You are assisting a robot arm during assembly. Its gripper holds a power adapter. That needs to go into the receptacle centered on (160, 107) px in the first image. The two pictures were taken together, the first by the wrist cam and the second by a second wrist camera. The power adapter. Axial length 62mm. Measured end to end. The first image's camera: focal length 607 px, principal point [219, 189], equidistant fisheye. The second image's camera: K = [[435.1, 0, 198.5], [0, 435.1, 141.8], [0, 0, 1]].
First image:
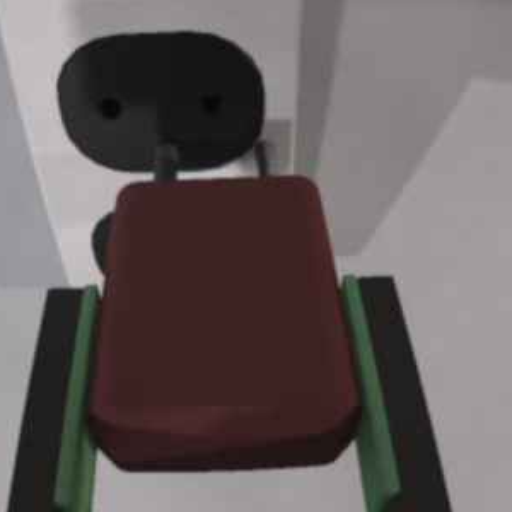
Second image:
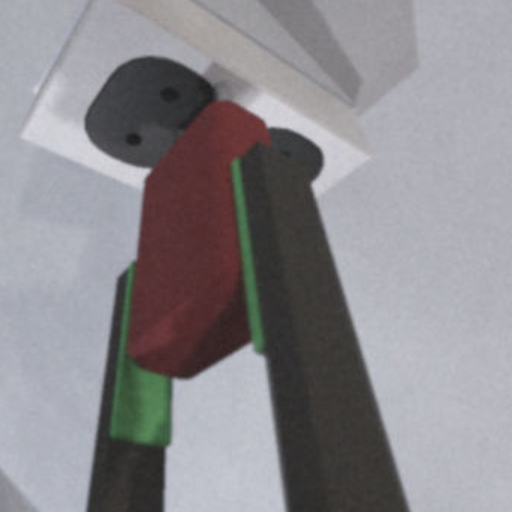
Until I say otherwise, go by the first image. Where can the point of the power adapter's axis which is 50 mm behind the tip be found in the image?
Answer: [223, 374]
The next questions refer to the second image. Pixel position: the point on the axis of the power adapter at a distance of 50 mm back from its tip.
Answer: [207, 277]
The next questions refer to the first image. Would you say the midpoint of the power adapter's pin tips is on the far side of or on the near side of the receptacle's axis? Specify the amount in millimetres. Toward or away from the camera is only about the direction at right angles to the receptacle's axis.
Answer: Far side, 8.1 mm
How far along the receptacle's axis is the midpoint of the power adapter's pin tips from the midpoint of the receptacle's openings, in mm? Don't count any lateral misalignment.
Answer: 0.5 mm
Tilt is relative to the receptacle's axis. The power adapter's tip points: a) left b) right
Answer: a
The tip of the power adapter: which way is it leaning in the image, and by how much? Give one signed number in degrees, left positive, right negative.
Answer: 1.7°
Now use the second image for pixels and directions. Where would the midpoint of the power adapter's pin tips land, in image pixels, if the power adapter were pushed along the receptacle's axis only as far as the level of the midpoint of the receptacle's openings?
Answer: [200, 110]
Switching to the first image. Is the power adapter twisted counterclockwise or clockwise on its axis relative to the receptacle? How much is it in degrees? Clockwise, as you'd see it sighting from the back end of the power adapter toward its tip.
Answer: 0.0°
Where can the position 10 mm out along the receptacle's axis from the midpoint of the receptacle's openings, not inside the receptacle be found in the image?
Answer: [155, 139]
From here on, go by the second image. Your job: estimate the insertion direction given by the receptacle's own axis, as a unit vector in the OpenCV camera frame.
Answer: [-0.01, -0.67, 0.74]
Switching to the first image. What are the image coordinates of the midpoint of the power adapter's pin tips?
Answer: [216, 149]
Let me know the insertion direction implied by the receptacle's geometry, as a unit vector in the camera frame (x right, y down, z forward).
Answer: [0.01, -0.65, 0.76]
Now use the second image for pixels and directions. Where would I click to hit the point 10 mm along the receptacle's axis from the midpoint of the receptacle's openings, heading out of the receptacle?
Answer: [147, 143]
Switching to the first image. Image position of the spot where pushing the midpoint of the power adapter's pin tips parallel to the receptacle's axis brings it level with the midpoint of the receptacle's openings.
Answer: [216, 147]
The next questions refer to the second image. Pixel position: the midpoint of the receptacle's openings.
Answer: [150, 118]
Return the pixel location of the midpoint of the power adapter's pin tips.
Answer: [200, 111]
